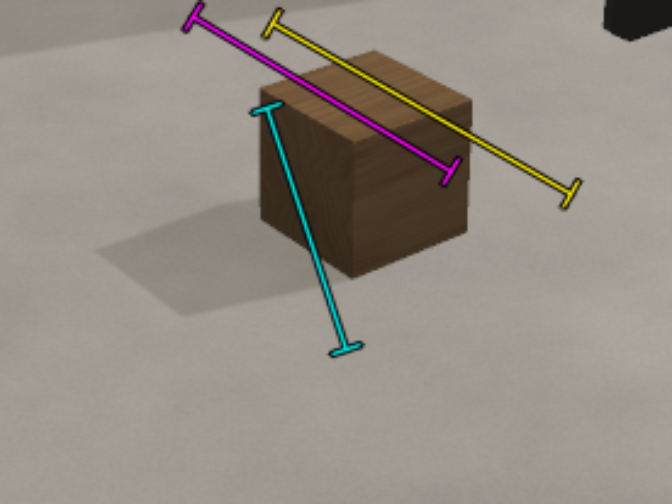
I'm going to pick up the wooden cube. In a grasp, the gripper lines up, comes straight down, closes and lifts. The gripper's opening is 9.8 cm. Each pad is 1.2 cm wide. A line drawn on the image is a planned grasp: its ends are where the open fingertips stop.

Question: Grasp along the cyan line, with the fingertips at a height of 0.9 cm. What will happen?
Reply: It slips out as the fingers close.
